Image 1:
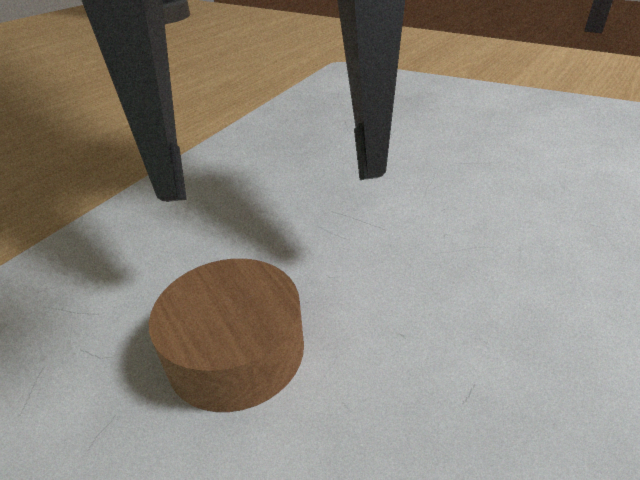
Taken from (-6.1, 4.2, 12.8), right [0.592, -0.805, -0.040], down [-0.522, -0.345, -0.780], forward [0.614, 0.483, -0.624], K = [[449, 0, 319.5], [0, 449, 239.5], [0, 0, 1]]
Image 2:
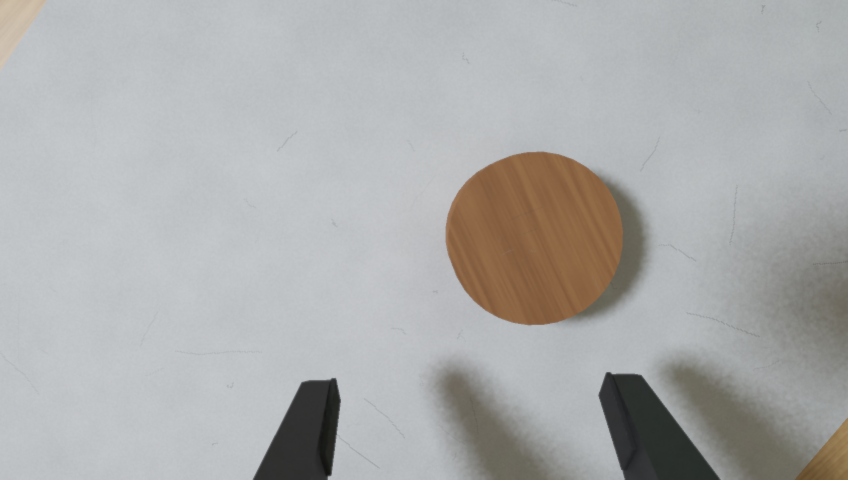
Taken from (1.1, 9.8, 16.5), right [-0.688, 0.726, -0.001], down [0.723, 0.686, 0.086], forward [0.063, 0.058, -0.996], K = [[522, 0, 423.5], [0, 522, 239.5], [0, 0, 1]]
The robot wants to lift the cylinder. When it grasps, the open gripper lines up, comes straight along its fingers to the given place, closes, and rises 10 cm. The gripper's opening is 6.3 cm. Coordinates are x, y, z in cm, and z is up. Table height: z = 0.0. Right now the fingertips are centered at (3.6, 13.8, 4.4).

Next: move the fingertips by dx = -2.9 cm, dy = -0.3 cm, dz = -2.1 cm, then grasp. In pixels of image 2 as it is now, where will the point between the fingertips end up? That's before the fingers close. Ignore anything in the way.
(528, 276)

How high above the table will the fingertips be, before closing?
2.3 cm

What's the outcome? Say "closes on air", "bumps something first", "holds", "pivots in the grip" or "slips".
slips

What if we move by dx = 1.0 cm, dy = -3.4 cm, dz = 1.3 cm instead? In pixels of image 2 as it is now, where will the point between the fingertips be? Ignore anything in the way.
(327, 331)

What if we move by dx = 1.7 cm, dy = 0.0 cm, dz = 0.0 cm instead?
(419, 436)

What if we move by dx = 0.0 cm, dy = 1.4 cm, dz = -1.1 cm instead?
(506, 407)
